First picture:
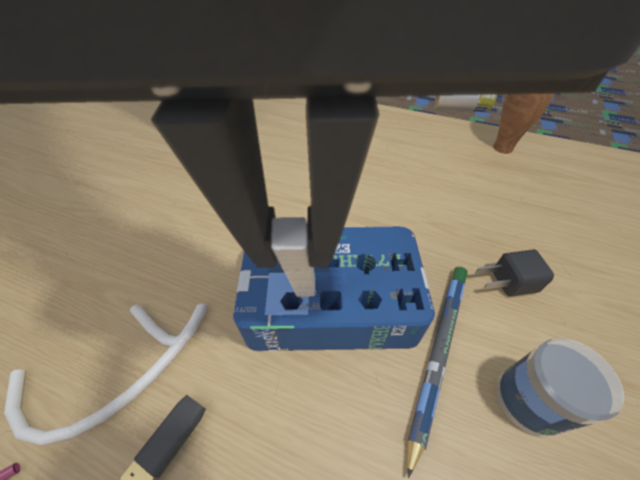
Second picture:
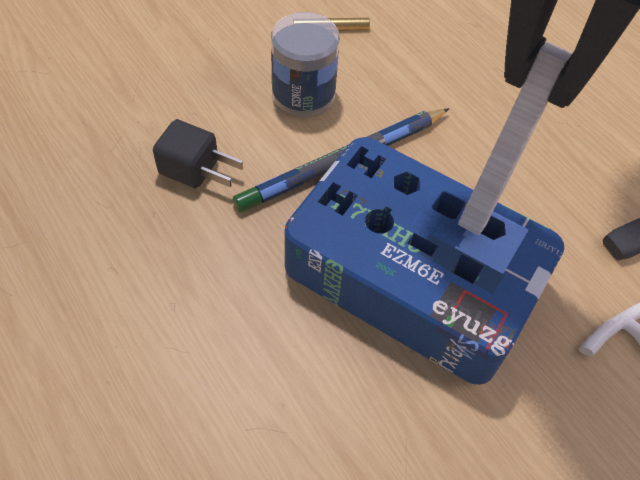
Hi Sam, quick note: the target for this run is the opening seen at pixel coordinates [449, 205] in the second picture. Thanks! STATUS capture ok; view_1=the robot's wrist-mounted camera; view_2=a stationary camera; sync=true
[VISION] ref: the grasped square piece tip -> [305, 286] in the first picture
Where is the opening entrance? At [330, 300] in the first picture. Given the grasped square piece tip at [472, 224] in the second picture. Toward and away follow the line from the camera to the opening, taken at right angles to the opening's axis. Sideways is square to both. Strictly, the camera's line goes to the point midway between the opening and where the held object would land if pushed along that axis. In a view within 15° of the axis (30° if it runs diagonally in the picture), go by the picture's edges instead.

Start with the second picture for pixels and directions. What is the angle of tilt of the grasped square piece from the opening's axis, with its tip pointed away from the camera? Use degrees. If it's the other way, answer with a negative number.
-20

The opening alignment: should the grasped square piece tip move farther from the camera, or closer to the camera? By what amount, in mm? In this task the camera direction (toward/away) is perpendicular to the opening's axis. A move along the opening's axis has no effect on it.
farther, 9.3 mm

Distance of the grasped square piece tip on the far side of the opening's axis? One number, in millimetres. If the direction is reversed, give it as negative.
-9.3

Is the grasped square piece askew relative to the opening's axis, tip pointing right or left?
left
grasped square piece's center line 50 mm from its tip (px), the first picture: [298, 264]
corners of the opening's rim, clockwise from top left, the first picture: [319, 291], [341, 290], [342, 309], [320, 310]
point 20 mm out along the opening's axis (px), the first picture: [331, 282]
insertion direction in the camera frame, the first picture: [0.01, 0.63, 0.78]
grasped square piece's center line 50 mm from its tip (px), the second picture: [515, 135]
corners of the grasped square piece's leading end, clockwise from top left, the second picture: [465, 213], [486, 224], [478, 235], [457, 224]
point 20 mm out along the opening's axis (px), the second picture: [457, 180]
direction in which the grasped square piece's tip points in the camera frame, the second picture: [-0.23, 0.73, 0.64]
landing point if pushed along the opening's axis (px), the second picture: [470, 229]
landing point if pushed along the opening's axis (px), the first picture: [306, 290]
